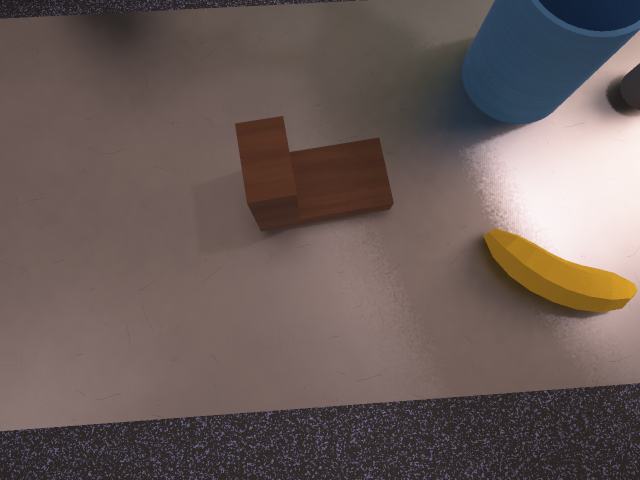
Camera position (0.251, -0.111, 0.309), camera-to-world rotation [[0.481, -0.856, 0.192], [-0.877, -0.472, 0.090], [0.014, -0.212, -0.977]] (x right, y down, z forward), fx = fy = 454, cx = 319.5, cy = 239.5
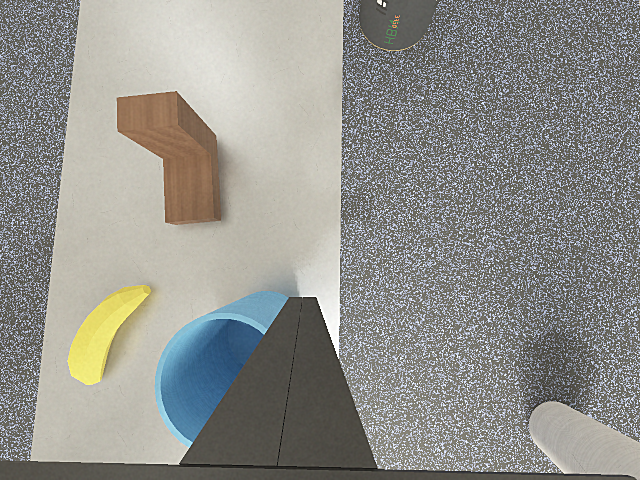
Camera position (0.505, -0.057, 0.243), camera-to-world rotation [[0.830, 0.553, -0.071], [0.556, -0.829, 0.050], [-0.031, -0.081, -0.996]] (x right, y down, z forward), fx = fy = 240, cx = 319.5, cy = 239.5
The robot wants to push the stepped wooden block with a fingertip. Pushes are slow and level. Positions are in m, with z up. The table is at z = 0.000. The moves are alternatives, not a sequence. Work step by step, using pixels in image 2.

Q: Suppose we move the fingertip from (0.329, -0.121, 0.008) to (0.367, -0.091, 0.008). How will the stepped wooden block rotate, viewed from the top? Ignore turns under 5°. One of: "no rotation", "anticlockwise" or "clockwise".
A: Center of mass: (181, 154)
Path: (147, 214) to (193, 210)
Looking along the push, its line passes 0.051 m right of the center of mass.
Pushing on the right turns it counterclockwise.
Answer: anticlockwise

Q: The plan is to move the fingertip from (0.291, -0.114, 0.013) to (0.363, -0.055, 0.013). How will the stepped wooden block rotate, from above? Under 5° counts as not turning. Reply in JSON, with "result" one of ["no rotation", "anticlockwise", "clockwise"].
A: Center of mass: (181, 154)
Path: (118, 187) to (209, 178)
Looking along the push, its line passes 0.021 m right of the center of mass.
Pushing on the right turns it counterclockwise.
Answer: {"result": "anticlockwise"}

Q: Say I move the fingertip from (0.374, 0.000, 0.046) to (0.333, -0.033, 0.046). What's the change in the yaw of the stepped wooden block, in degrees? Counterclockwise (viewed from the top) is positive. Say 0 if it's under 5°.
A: Center of mass: (181, 154)
Path: (237, 119) to (178, 125)
Looking along the push, its line passes 0.015 m right of the center of mass.
Pushing on the right turns it counterclockwise.
Answer: 6

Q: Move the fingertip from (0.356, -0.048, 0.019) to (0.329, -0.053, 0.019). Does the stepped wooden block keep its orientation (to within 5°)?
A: Center of mass: (181, 154)
Path: (205, 165) to (180, 155)
The line of the push goes through the center of mass.
That leaves almost no lever to turn it.
Answer: Yes
